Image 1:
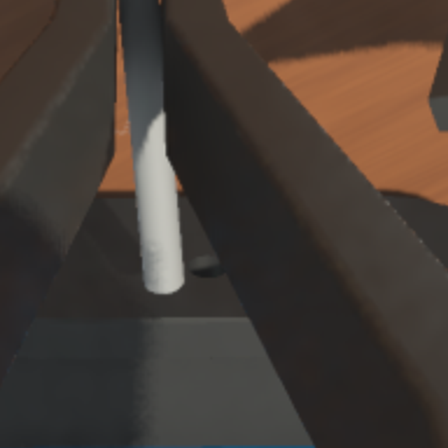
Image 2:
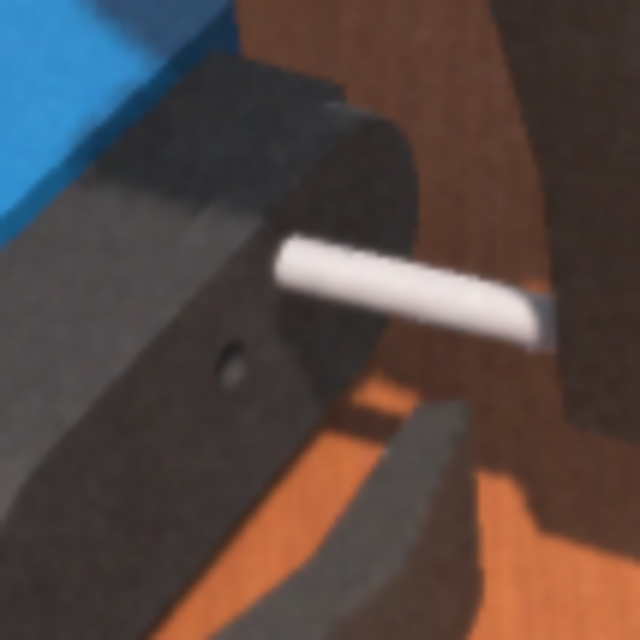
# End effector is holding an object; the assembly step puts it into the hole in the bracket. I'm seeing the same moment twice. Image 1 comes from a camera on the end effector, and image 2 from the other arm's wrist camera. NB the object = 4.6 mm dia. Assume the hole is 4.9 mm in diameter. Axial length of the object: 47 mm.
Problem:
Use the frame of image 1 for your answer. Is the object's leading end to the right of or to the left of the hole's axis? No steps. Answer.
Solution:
left

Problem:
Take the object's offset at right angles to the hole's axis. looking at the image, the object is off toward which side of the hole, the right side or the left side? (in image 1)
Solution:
the left side

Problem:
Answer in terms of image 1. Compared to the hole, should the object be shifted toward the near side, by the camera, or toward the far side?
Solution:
Toward the far side, 8.8 mm.

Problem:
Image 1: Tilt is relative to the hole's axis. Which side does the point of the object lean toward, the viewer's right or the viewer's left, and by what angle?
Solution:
The viewer's right, 4.4°

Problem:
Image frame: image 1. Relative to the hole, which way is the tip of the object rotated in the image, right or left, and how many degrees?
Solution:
Right, 4.4 degrees
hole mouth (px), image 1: (207,266)
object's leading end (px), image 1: (164,284)
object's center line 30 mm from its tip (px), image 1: (143,49)
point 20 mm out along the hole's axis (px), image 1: (208,119)
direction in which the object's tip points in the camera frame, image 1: [0.08, 0.94, 0.32]
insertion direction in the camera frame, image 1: [0.01, 0.95, 0.33]
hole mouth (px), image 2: (230,365)
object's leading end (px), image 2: (286,262)
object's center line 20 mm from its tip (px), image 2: (504,314)
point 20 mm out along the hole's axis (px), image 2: (437,429)
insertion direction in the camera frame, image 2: [-0.94, -0.26, 0.23]
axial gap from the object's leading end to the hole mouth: 3.3 mm
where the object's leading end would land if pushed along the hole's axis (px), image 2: (253,252)
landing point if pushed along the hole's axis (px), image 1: (164,308)

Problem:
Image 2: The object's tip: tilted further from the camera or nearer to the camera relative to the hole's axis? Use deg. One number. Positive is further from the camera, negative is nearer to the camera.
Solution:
-3.2

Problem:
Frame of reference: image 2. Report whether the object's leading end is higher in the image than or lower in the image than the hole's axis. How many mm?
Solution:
higher, 9.9 mm

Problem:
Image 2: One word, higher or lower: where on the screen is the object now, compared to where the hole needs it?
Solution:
higher
